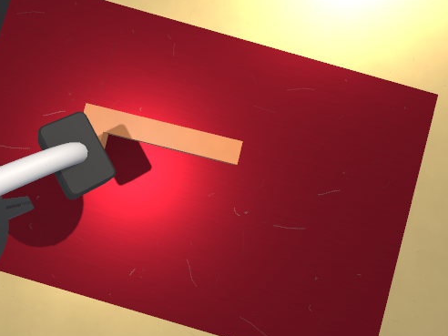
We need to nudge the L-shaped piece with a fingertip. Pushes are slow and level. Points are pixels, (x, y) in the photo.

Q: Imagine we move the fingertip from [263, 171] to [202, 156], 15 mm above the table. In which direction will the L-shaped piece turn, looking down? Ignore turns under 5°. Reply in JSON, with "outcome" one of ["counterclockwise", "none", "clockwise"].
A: {"outcome": "none"}
